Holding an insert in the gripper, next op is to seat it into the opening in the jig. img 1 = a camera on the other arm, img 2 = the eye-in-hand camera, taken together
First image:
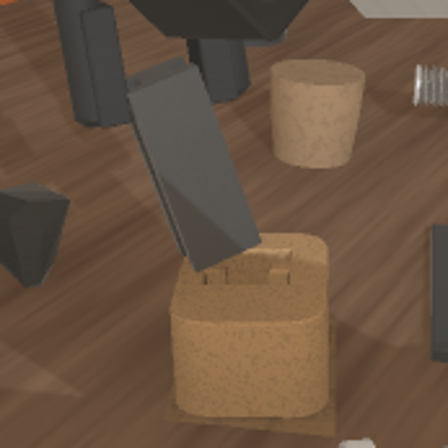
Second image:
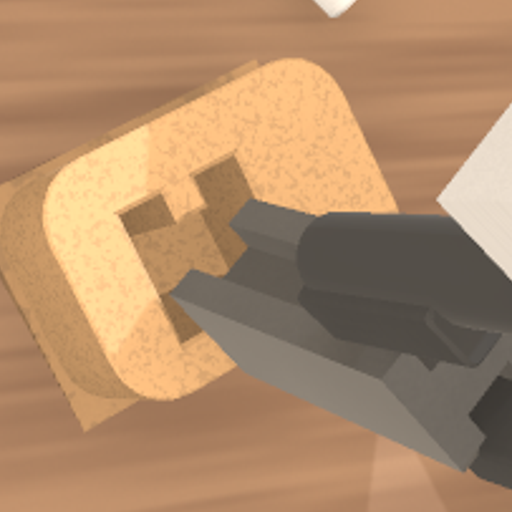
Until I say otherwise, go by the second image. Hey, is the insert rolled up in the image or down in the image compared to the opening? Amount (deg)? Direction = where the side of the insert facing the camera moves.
22° down
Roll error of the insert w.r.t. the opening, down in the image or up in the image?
down
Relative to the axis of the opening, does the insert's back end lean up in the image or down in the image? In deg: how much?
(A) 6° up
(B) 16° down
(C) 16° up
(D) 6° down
B
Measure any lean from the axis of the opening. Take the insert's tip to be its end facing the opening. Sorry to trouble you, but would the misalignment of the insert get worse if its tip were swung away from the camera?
No
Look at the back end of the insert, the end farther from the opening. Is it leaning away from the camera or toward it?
Away
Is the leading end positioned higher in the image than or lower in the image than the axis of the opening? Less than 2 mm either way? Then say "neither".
lower
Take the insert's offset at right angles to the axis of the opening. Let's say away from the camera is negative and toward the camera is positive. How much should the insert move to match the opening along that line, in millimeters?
+2.1 mm
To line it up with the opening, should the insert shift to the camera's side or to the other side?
the camera's side
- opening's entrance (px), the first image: x=247, y=265
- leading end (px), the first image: x=219, y=247
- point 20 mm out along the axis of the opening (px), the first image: x=244, y=188
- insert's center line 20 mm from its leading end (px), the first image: x=191, y=173
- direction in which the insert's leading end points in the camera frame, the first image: [0.34, 0.91, 0.24]
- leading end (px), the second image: x=247, y=286
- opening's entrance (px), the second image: x=210, y=247
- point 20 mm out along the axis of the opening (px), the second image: x=272, y=233
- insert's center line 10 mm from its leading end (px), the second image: x=288, y=301
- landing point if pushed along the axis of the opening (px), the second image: x=232, y=288
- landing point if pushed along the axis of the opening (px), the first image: x=220, y=266
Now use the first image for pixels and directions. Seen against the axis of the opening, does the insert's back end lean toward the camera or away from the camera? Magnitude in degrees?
1° away
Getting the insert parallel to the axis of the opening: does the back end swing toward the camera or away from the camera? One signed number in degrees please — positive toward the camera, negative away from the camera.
1
